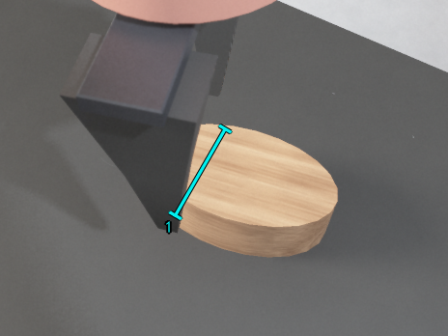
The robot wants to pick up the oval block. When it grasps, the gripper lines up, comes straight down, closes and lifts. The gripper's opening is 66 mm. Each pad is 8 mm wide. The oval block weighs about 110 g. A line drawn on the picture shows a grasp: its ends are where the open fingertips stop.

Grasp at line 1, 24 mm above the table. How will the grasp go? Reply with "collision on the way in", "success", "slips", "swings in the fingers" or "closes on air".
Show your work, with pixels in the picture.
Open fingertips: (175, 215) and (225, 128)
Way in: clear.
The fingers overlap it by 14 mm from their tips.
Width at the pads: 54 mm
Once gripped, the pads press on it about 15° from head-on.
Weight: about 110 g
Center of mass: (239, 189), 24 mm horizontally from the middle of where it's gripped
The pads can hold that.
Answer: success
